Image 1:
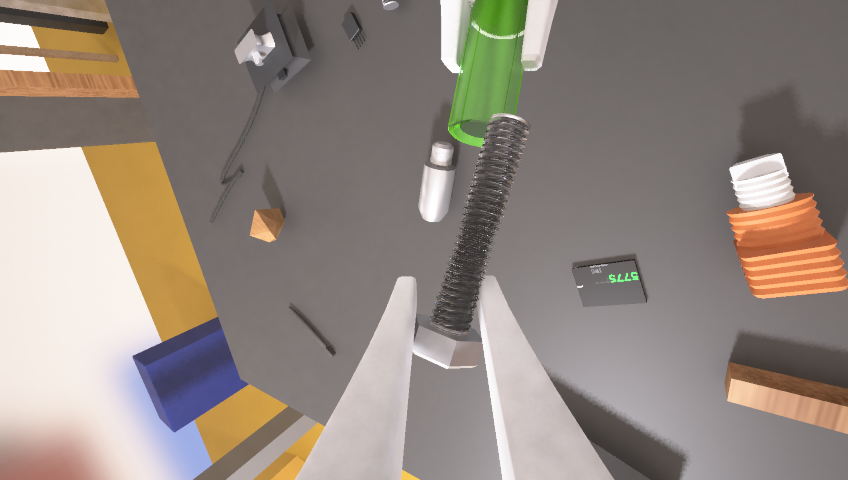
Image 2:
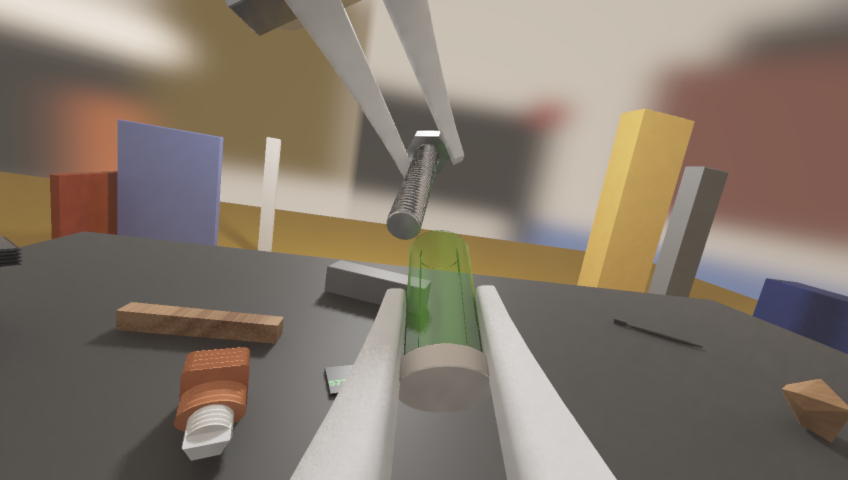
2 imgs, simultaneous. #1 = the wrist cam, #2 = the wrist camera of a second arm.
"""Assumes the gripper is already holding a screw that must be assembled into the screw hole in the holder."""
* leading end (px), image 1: x=510, y=121
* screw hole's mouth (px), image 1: x=479, y=134
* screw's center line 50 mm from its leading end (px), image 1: x=449, y=326
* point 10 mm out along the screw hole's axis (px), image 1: x=472, y=169
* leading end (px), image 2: x=403, y=226
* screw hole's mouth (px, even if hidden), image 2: x=439, y=251
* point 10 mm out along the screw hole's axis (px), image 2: x=438, y=230
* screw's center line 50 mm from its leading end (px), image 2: x=427, y=155
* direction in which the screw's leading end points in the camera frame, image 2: [-0.11, 0.58, -0.81]
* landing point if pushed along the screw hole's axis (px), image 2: x=403, y=228
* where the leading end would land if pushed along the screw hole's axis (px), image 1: x=511, y=118

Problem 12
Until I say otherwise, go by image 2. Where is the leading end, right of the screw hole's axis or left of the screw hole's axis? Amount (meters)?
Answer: left, 0.0103 m

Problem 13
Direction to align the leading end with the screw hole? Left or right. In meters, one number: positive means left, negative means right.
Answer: -0.0103

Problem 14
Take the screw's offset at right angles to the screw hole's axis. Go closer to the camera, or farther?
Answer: Farther.

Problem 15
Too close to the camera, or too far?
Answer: Too close.

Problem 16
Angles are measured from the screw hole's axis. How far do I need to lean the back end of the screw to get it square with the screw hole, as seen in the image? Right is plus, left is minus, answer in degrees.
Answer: -8°

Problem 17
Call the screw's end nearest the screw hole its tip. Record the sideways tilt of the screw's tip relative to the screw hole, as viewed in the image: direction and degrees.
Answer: Left, 8°

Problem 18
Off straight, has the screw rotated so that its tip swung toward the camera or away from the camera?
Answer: Toward the camera

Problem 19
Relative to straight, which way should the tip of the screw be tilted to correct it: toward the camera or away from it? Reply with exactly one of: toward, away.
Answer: away
